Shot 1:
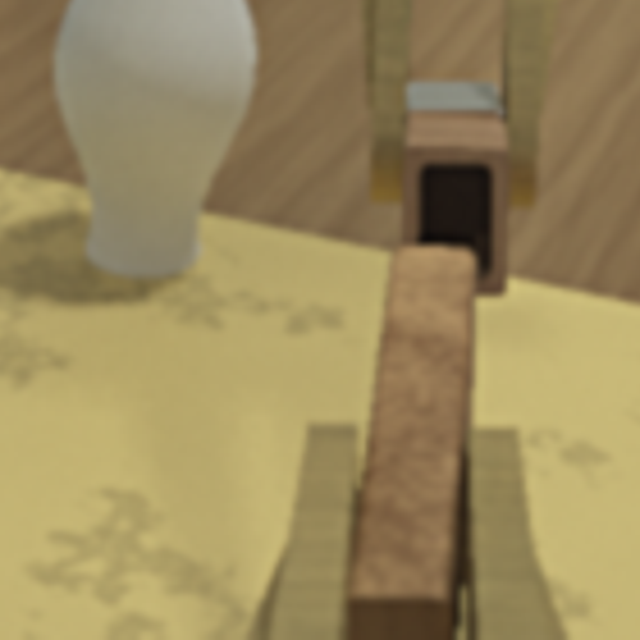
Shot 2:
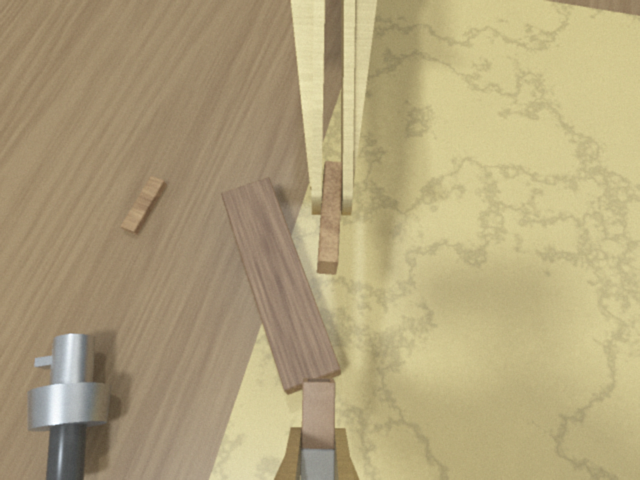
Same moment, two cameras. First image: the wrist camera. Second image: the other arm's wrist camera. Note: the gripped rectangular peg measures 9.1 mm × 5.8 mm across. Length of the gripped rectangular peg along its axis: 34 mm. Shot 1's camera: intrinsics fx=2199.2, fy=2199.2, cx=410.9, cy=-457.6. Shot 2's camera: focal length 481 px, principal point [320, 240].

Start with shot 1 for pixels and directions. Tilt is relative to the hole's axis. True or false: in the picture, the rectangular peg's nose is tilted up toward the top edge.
True
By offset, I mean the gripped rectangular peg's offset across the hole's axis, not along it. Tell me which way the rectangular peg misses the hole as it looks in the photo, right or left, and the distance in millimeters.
Left, 2 millimeters
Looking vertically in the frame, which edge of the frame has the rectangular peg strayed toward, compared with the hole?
The top edge
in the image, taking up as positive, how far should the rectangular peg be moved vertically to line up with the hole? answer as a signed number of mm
-1 mm
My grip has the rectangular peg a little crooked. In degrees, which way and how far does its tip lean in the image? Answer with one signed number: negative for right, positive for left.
-3.0°
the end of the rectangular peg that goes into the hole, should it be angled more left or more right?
left
